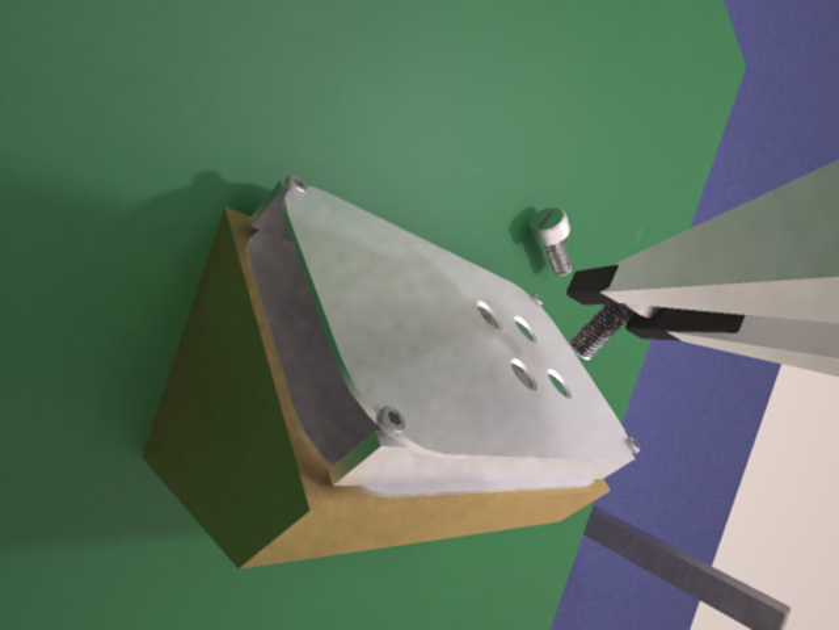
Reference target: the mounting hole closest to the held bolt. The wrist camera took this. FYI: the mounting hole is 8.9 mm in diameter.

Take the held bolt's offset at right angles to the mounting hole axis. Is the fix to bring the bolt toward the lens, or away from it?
Away from the lens, 4.7 mm.

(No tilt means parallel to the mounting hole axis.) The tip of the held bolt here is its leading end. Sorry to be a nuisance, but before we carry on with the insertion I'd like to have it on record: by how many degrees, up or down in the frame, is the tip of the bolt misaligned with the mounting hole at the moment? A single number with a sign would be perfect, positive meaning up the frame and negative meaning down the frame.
-8°

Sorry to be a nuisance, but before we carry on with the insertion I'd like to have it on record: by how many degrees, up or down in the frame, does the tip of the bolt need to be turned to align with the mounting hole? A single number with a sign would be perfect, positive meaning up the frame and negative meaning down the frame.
+8°

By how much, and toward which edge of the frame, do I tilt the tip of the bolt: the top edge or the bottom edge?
8° toward the top edge

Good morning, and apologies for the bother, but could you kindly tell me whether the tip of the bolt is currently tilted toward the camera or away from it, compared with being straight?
Away

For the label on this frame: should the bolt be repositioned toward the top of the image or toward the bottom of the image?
Bottom

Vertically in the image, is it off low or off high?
High
